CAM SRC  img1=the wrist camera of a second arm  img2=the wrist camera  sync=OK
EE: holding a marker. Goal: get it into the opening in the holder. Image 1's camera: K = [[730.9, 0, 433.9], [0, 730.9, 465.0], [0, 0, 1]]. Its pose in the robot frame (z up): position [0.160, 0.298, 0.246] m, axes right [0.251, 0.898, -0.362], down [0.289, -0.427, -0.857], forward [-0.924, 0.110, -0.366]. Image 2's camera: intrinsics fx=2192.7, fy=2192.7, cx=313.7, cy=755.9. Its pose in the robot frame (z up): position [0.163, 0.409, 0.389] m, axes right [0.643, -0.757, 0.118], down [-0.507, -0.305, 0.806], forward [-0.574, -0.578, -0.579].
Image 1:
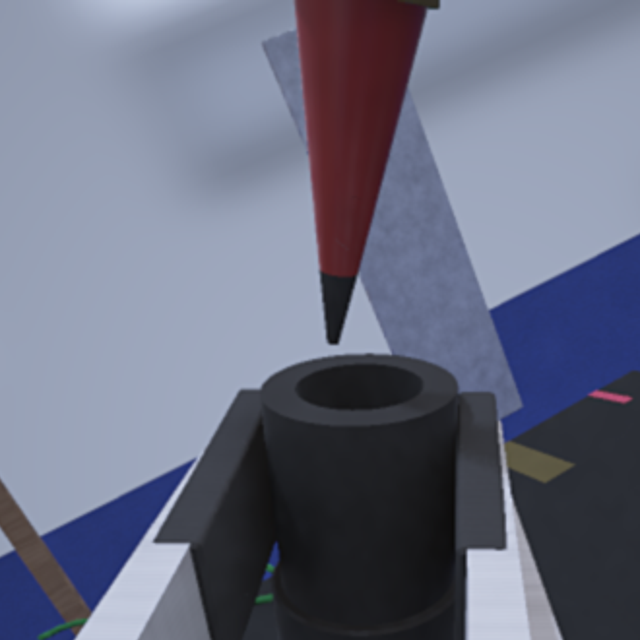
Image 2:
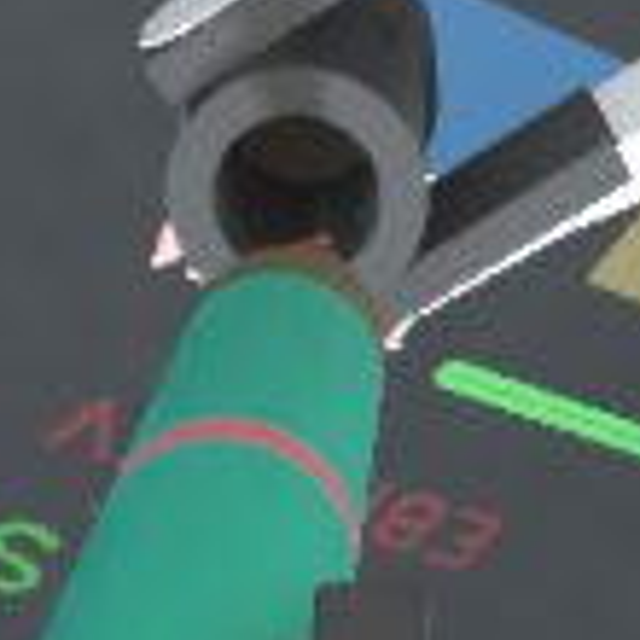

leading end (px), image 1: (332, 342)
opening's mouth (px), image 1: (360, 385)
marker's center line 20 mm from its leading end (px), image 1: (346, 173)
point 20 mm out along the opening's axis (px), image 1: (352, 223)
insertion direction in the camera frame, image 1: [0.00, 0.89, 0.46]
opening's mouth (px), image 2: (296, 198)
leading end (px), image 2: (318, 242)
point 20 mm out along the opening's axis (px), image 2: (288, 278)
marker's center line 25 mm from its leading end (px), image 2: (299, 308)
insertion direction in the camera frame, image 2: [0.03, -0.56, 0.83]
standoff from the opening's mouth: 5.9 mm
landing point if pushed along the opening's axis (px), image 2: (320, 220)
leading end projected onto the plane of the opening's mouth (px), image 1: (335, 387)
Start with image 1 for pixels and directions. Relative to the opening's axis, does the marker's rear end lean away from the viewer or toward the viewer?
toward
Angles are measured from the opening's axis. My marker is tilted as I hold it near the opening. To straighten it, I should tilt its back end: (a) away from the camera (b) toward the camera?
a
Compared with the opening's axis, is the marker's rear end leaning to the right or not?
yes
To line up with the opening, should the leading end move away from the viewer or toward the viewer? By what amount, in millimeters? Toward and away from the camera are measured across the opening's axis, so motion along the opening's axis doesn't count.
0.3 mm away
